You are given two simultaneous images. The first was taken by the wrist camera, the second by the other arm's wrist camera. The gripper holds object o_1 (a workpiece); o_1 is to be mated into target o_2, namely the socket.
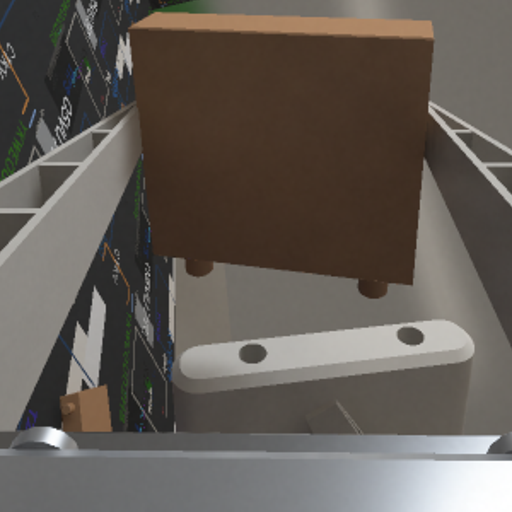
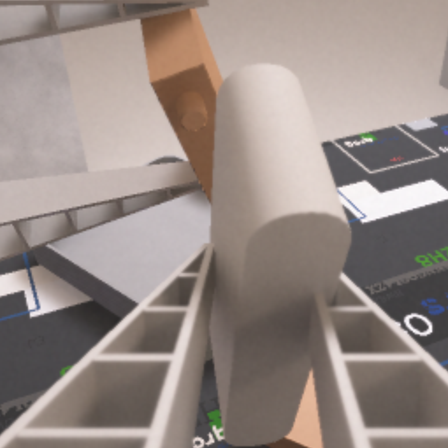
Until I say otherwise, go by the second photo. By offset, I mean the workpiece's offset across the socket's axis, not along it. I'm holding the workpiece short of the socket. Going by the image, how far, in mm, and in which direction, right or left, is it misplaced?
6 mm, left
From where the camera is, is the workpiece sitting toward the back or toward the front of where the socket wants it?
back
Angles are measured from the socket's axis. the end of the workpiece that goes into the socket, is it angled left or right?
right
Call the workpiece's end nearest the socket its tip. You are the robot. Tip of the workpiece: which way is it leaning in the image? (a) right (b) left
a
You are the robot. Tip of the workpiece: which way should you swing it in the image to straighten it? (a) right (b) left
b
